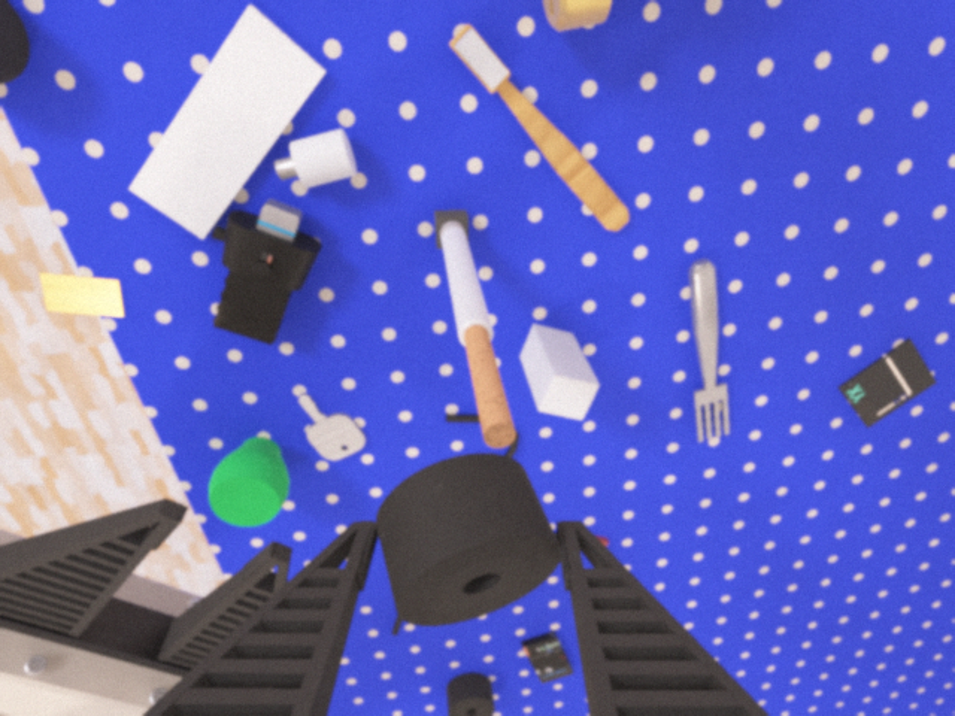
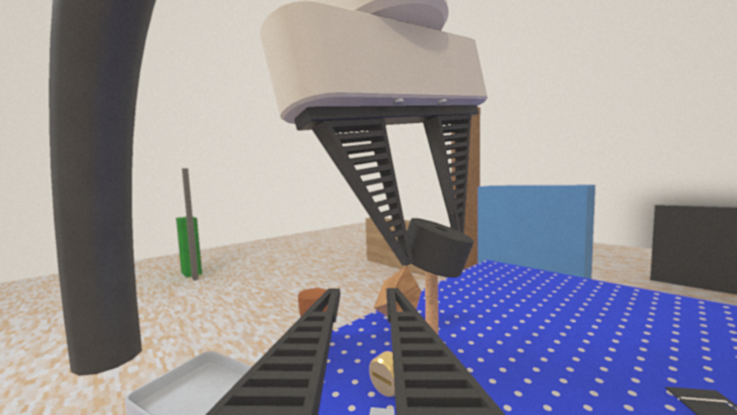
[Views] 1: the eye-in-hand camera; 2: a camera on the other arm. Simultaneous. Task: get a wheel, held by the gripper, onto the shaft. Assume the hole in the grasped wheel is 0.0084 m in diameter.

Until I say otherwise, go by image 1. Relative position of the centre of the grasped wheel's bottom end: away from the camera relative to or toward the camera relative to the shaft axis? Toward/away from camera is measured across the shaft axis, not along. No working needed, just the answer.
Away
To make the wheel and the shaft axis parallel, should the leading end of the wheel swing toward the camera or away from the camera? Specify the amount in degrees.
Away, 17 deg
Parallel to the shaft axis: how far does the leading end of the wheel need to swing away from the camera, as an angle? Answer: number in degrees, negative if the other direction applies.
17
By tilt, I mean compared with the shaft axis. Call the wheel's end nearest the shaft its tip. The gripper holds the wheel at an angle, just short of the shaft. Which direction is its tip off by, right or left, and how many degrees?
Left, 10 degrees
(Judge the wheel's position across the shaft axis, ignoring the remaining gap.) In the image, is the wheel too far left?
Yes
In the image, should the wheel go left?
No
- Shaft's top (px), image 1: (499,435)
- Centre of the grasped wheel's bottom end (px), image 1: (452,500)
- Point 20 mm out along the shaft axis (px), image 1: (513,493)
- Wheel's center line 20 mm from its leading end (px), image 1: (480,581)
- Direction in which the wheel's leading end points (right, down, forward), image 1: [-0.32, -0.69, 0.65]
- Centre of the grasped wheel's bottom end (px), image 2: (429,262)
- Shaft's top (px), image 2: (431,272)
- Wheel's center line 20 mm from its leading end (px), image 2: (441,230)
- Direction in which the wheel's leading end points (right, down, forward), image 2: [-0.30, 0.94, 0.17]
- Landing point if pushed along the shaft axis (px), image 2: (429,281)
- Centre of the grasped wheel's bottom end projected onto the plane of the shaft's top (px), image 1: (449,469)
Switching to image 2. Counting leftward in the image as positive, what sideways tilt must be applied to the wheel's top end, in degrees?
20°
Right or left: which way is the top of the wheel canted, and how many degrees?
Right, 20 degrees
